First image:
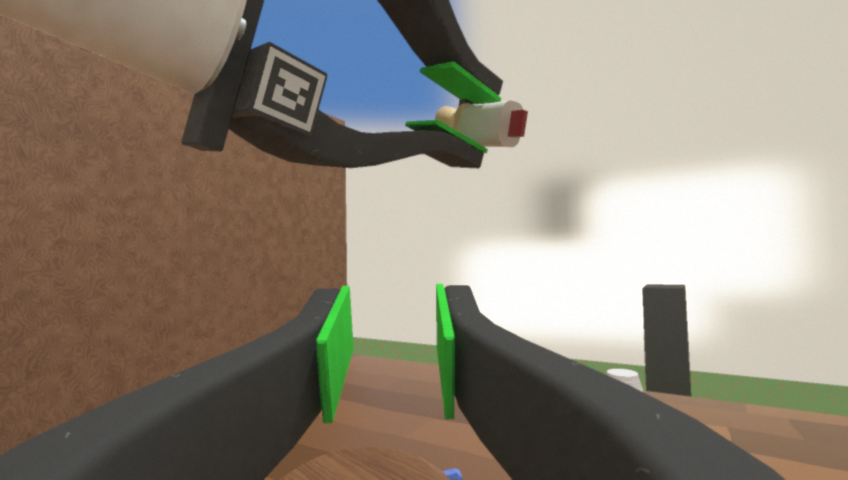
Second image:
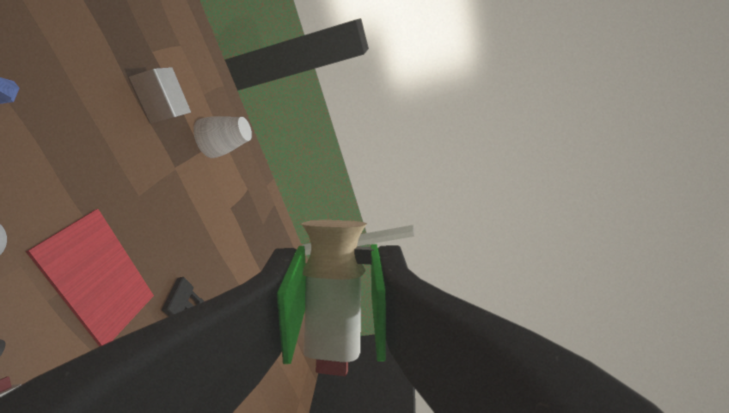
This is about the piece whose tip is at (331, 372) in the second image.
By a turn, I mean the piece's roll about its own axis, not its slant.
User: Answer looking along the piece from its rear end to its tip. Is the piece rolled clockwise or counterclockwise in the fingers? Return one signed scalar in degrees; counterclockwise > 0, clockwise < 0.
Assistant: -11
